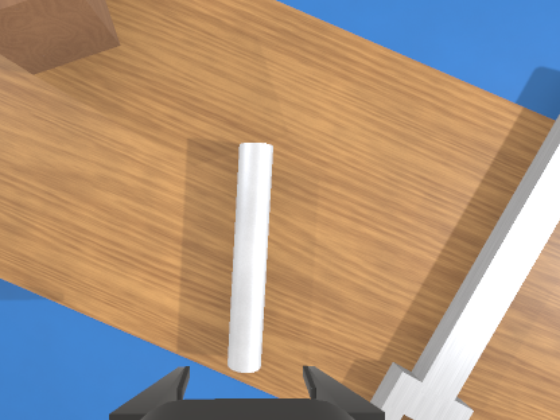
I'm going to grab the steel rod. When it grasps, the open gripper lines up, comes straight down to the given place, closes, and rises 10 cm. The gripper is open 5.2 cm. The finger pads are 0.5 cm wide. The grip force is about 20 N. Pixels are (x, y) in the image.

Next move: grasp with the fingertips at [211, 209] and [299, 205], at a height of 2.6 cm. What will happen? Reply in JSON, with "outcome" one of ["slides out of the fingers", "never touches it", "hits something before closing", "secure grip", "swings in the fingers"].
{"outcome": "never touches it"}
